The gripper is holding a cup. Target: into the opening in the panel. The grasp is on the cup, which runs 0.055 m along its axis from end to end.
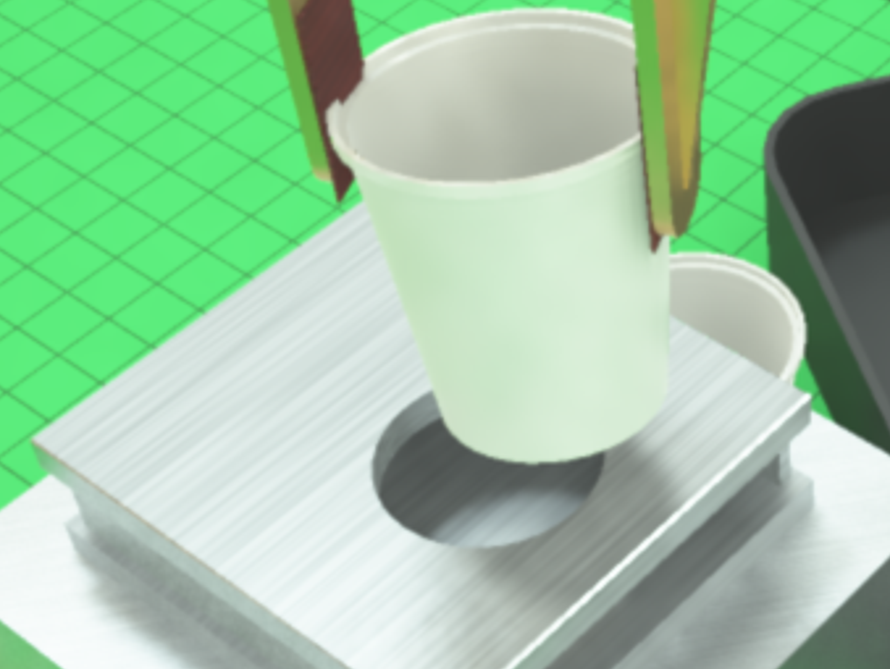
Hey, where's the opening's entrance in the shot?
(488, 457)

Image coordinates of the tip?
(555, 391)

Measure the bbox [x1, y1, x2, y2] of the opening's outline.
[371, 373, 604, 547]

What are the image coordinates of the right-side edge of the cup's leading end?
(666, 371)

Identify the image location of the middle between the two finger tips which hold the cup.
(511, 194)

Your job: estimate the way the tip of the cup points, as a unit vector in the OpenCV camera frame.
[0.05, 0.79, 0.61]

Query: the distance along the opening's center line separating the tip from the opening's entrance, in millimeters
16

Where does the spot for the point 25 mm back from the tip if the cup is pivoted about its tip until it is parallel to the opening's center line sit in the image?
(537, 279)

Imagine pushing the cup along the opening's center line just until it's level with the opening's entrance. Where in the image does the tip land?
(565, 455)

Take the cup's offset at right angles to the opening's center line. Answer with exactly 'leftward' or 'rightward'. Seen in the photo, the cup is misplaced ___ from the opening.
rightward

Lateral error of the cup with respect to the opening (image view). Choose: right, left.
Right

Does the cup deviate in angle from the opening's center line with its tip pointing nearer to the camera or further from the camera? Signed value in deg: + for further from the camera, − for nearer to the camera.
-9.6

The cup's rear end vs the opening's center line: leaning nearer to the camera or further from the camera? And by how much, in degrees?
9.6° further

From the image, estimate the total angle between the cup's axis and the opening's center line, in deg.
9.6

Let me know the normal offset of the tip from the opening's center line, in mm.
13
